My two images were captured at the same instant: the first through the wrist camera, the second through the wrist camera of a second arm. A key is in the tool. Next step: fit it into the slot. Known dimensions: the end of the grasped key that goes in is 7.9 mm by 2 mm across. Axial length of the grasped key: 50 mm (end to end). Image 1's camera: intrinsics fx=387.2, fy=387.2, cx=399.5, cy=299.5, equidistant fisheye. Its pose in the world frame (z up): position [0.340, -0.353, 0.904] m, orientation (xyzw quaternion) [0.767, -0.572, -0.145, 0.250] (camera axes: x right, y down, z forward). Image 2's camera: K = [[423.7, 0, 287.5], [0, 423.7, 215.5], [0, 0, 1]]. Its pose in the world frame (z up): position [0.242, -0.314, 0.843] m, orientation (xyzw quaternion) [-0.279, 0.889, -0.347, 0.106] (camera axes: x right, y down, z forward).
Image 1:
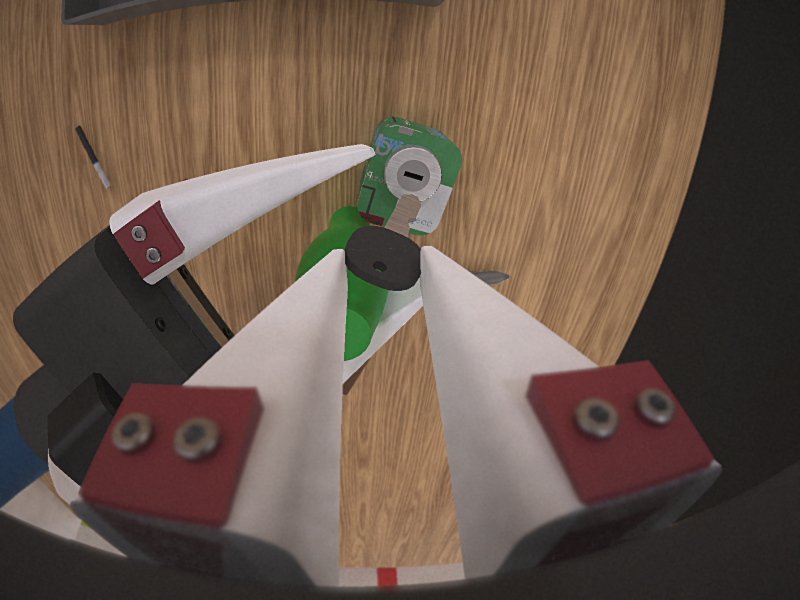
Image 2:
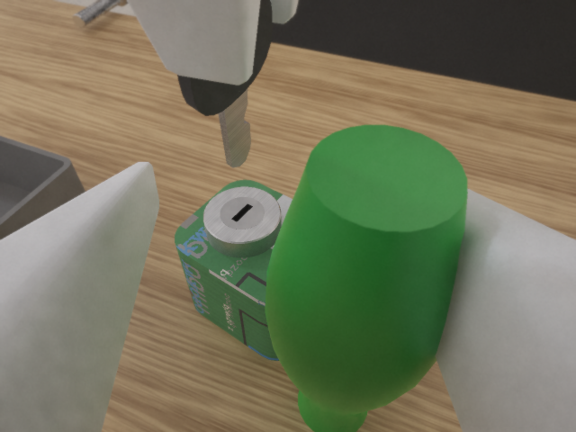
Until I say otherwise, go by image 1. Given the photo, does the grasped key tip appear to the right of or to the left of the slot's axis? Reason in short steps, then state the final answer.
Tip at (413, 197), slot at (413, 175)
Gap along the axis ≈ 23.0 mm
Pushed straight in, it lands at (408, 180)
Its miss has a component of 6.5 px left
Scale that way ≈ 2.4 px/mm
Offset = 6.5 / 2.4 = 2.7 mm
So: left
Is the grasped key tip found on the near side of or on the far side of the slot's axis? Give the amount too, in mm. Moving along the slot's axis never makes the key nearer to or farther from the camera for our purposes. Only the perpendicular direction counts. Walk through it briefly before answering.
Image 1: tip at (413, 197), slot at (413, 175)
Image 2: tip at (240, 161), slot at (242, 212)
Let g be the gap along the axis, d the offset away from image 1's camera, and s the offset to the right in image 1
s ≈ -2.7 mm
In image 1 it looks 7.5 mm out along the axis: 0.28 g + 0.96 d + 0.03 s = 7.5
In image 2 it looks 13.7 mm out along the axis: 0.69 g - 0.09 d + 0.72 s = 13.7
Solving: g = 22.8 mm, d = 1.2 mm
So: far side, 1.2 mm
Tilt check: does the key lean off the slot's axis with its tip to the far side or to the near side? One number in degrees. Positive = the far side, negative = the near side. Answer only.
-2
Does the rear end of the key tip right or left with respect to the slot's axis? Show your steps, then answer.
Tip at (413, 197)
30 mm back along its center line: (392, 240)
If it were straight, that would be at (423, 229)
The difference has a component of 33.1 px left
At about 3.36 px/mm, that's 33.1 / 3.36 = 9.9 mm
Its rear end leans asin(9.9 / 30) = 19° that way, so its tip points right
So: left
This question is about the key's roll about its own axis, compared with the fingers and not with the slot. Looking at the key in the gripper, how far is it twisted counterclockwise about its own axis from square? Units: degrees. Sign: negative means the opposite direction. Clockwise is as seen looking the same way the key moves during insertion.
-19
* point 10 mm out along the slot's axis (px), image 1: (415, 182)
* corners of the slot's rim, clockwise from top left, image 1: (405, 170), (423, 176), (421, 181), (403, 175)
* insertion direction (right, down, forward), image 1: [-0.06, -0.55, 0.83]
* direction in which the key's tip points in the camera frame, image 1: [0.24, -0.64, 0.73]
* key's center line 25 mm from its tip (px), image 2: (233, 100)
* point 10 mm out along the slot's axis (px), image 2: (239, 189)
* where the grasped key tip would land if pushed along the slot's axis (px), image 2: (246, 219)
